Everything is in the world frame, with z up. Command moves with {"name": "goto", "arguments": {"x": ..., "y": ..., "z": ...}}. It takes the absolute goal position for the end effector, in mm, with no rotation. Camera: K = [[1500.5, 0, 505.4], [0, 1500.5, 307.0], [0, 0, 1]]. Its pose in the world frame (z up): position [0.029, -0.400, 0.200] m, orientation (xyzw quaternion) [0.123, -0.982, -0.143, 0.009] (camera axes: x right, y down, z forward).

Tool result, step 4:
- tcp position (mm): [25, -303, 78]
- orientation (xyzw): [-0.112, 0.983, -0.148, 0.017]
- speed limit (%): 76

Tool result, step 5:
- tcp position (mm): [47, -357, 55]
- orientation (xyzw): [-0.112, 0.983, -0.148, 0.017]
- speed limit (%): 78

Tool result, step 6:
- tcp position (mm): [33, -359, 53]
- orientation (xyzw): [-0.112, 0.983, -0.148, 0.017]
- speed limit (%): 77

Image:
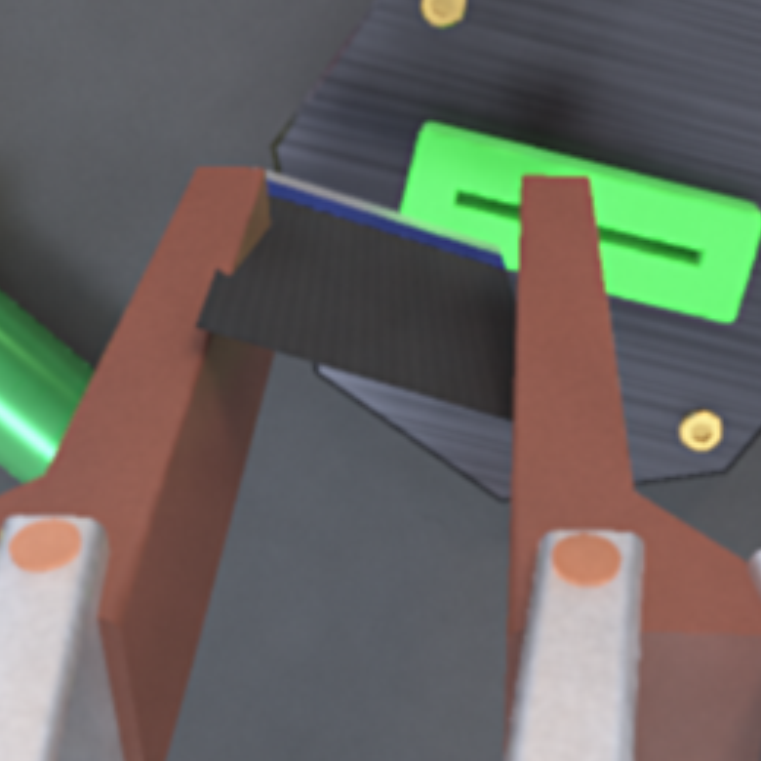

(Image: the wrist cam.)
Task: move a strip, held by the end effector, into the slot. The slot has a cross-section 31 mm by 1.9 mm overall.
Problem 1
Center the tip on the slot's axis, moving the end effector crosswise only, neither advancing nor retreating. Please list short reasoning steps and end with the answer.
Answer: Now at [33, -359, 53]
Move by [-24, -1, 0]
x: 33 - 24 = 9
y: -359 - 1 = -360
z: 53 + 0 = 53
Final answer: {"name": "goto", "arguments": {"x": 9, "y": -360, "z": 53}}

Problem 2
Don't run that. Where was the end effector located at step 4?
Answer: [25, -303, 78]

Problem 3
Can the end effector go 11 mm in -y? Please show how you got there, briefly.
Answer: Now at [33, -359, 53]
Move by [0, -11, 0]
x: 33 + 0 = 33
y: -359 - 11 = -370
z: 53 + 0 = 53
Final answer: {"name": "goto", "arguments": {"x": 33, "y": -370, "z": 53}}
